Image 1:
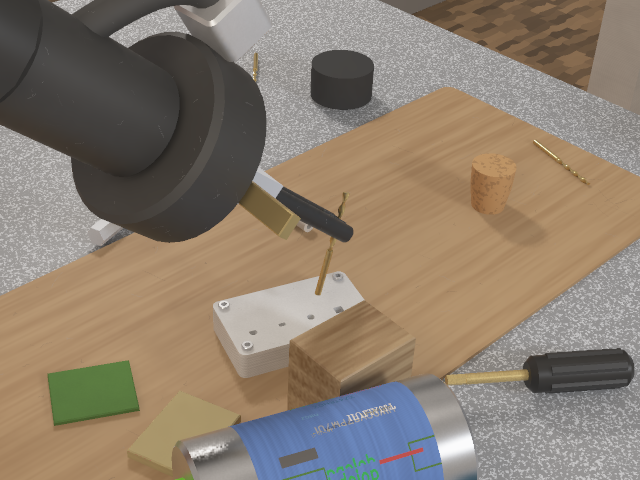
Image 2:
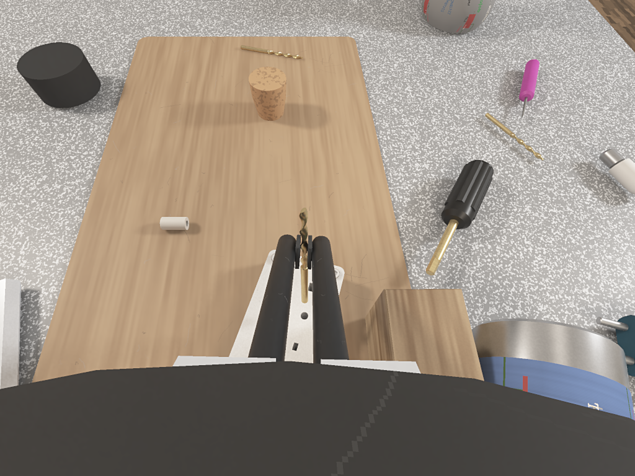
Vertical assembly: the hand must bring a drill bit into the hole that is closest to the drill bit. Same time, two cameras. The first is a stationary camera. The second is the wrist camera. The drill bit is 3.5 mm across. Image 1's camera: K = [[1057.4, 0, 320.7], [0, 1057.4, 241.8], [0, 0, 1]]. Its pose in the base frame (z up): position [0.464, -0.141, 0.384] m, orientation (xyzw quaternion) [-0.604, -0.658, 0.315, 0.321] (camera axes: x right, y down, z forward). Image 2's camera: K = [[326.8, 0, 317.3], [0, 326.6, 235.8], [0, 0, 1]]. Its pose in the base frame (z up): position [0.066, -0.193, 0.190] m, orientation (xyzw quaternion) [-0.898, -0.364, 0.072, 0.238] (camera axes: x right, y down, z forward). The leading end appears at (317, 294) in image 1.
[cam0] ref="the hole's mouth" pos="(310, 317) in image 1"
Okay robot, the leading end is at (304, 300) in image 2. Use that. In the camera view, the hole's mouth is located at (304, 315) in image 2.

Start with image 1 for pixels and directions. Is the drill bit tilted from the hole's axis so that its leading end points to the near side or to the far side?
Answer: near side

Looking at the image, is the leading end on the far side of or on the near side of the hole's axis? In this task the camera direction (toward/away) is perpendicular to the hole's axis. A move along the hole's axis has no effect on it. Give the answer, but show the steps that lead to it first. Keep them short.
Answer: Image 1: leading end at (317, 294), hole at (310, 317)
Image 2: leading end at (304, 300), hole at (304, 315)
Let g be the gap along the axis, d the offset away from image 1's camera, and s the offset to the right in image 1
s ≈ 3.0 mm
In image 1 it looks 12.1 mm out along the axis: 0.76 g + 0.65 d = 12.1
In image 2 it looks -0.1 mm across the axis (right is positive): -0.76 d + 0.65 s = -0.1
Solving: g = 13.6 mm, d = 2.7 mm
Answer: far side

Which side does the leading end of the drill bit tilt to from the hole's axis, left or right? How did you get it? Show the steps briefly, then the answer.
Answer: Leading end at (317, 294)
50 mm back along its center line: (341, 209)
If it were straight, that would be at (321, 217)
The difference has a component of 19.7 px right
At about 1.98 px/mm, that's 19.7 / 1.98 = 9.9 mm
Its rear end leans asin(9.9 / 50) = 11° that way, so its leading end points left
Answer: left
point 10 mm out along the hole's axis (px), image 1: (311, 302)
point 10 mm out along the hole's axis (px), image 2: (304, 310)
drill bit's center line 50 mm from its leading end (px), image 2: (303, 228)
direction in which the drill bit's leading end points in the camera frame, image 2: [-0.02, 0.71, 0.70]
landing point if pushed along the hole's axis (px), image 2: (304, 308)
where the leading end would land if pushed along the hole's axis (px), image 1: (316, 314)
